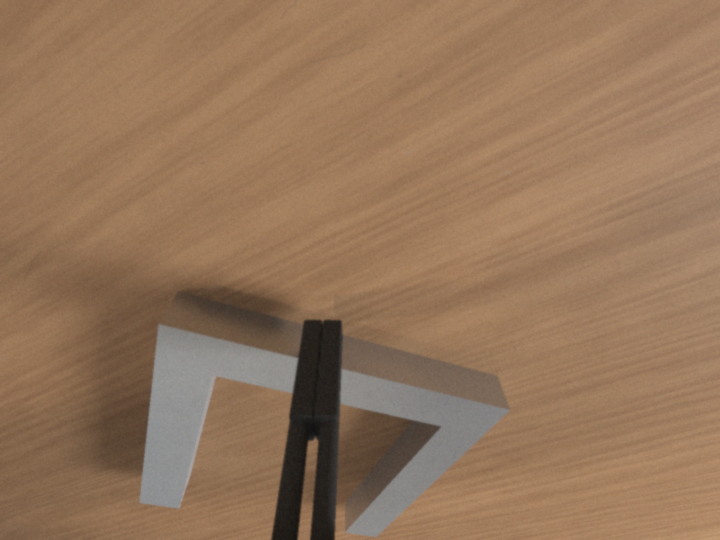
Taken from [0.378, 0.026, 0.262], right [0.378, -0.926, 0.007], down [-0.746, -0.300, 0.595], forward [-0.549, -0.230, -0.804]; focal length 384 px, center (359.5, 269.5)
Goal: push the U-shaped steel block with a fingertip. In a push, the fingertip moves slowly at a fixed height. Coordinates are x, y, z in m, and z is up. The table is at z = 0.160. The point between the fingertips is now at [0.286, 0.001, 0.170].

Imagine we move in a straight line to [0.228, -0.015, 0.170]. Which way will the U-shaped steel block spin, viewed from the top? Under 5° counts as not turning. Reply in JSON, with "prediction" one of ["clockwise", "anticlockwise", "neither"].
{"prediction": "neither"}
